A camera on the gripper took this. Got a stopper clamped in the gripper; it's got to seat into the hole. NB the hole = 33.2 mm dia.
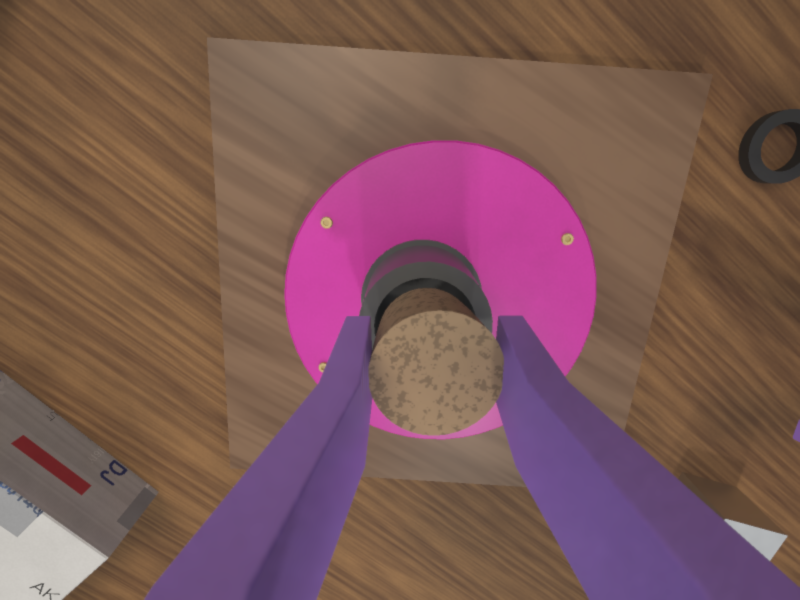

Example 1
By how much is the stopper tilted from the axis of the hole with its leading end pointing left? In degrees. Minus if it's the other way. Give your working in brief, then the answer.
Leading end at [425, 332]
20 mm back along its center line: [432, 359]
If it were straight, that would be at [429, 359]
The difference has a component of 3.5 px right
At about 3.73 px/mm, that's 3.5 / 3.73 = 0.9 mm
Its back end leans asin(0.9 / 20) = 3° that way, so its leading end points left
Answer: 3

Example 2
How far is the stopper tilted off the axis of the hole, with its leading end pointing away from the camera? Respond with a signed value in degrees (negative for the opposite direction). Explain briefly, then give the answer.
Leading end at [425, 332]
20 mm back along its center line: [432, 359]
If it were straight, that would be at [429, 359]
The difference has a component of 0.8 px away from the camera
At about 3.41 px/mm, that's 0.8 / 3.41 = 0.2 mm
Its back end leans asin(0.2 / 20) = 1° that way, so its leading end points toward the camera
Answer: -1

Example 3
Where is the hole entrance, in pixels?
[425, 327]

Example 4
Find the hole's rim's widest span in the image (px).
102 px

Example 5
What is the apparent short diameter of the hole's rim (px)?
96 px

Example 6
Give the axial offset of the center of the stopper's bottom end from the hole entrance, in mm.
4.7 mm

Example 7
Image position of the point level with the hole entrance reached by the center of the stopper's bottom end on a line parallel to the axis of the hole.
[425, 327]
